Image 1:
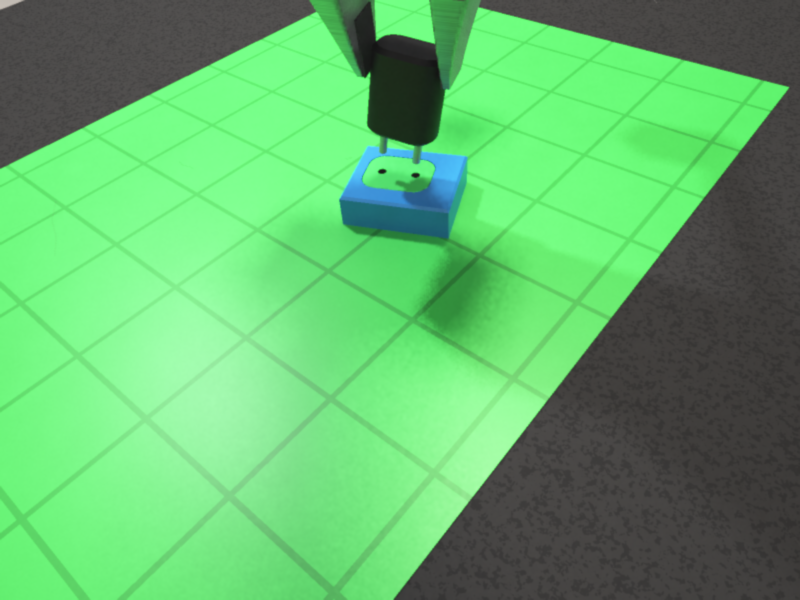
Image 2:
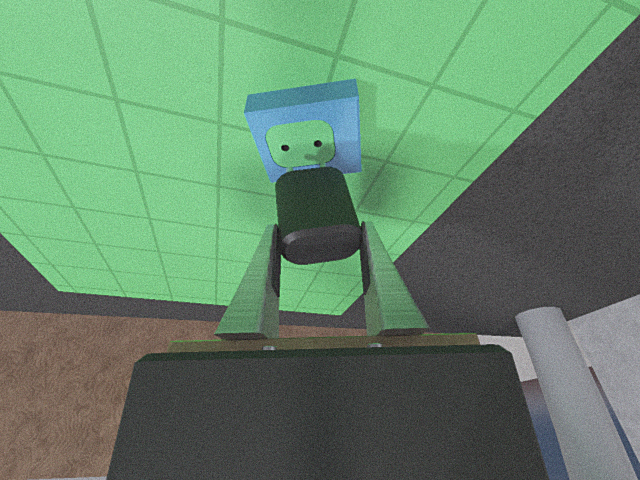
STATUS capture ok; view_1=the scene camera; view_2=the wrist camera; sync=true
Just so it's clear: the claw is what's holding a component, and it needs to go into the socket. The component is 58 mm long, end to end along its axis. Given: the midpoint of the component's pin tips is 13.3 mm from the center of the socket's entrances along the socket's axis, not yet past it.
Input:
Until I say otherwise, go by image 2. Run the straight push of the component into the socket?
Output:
Not yet. Tilt the component's back end 7.1° to the left and 6.0° away from the viewer, pivoting on its tip. Turn it 6.7° anticlockwise, as seen from its back end. Shift the component 0.0031 m to the left and 0.0040 m toward the viewer. Then slide it straight in.
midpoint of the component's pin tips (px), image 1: (399, 157)
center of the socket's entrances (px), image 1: (398, 173)
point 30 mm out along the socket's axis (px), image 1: (395, 124)
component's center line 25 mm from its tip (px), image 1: (404, 113)
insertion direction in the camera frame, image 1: [0.06, 0.68, 0.73]
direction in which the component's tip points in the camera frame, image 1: [-0.10, 0.71, 0.70]
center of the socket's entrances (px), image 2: (301, 145)
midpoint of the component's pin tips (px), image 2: (306, 167)
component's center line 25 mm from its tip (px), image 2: (312, 197)
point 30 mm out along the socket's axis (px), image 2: (300, 183)
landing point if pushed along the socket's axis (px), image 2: (306, 151)
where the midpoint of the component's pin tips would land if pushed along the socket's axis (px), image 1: (400, 178)
